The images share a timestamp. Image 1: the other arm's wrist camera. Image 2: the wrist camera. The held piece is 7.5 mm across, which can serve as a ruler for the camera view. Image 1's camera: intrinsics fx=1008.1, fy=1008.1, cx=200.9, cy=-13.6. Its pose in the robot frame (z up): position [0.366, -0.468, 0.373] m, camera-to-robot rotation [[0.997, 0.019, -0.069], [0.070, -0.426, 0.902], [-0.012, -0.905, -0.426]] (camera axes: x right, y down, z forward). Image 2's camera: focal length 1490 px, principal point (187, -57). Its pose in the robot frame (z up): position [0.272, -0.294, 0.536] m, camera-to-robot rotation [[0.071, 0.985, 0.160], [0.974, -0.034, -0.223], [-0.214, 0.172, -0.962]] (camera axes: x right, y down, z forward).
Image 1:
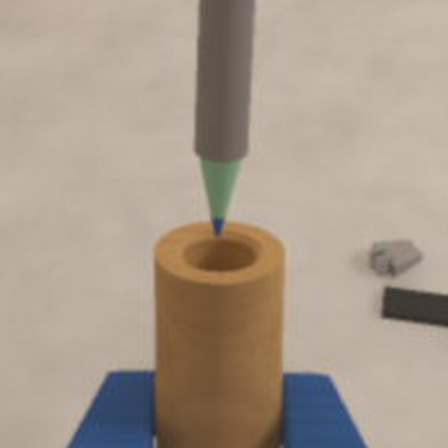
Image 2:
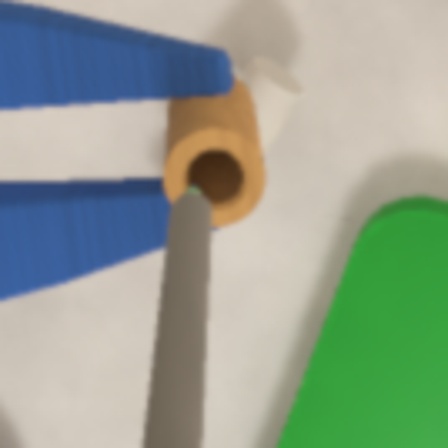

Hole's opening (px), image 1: (219, 250)
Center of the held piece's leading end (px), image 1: (217, 235)
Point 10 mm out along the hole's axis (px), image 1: (220, 186)
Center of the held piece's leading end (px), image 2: (193, 186)
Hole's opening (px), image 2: (214, 178)
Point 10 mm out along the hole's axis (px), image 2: (215, 196)
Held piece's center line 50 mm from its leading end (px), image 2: (183, 305)
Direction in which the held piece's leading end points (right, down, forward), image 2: [0.03, -0.19, 0.98]
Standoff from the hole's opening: 4.3 mm
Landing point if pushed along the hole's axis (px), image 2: (193, 179)
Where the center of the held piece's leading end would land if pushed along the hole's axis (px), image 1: (217, 263)
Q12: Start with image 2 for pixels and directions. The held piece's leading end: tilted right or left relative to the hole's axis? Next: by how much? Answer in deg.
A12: Right, 2°
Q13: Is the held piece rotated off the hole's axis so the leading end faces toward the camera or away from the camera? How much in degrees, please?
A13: Toward, 2°
